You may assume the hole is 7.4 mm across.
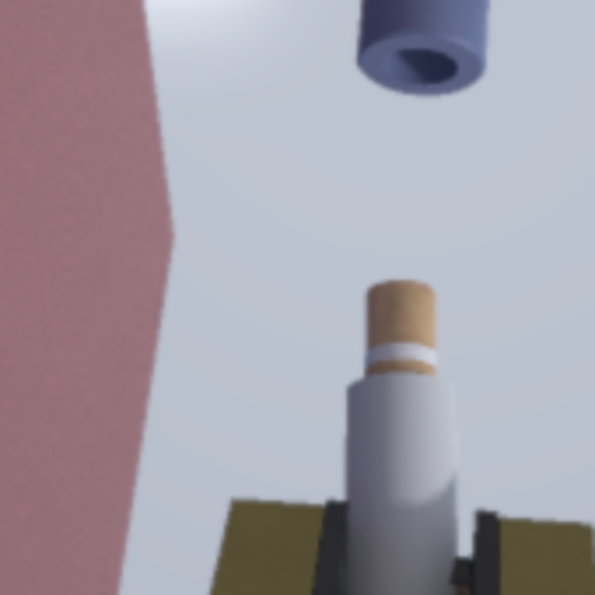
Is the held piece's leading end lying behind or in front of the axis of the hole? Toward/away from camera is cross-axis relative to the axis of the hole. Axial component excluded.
Behind

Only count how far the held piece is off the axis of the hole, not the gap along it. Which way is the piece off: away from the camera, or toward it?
away

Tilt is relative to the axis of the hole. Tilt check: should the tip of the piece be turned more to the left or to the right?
right

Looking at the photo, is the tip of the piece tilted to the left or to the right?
To the left.

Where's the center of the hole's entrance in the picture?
(420, 66)

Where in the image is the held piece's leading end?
(400, 292)

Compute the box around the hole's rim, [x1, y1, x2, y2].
[383, 48, 458, 84]

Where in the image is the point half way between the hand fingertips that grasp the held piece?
(407, 580)

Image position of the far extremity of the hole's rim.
(419, 84)

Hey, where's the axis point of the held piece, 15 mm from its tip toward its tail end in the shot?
(400, 453)

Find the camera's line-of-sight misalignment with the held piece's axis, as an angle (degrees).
68.5

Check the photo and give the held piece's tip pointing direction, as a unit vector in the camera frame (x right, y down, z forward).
[-0.01, -0.85, 0.52]

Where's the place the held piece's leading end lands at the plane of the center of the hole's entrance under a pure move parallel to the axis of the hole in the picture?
(415, 79)

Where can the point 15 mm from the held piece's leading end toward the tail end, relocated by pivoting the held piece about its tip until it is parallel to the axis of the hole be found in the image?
(389, 453)
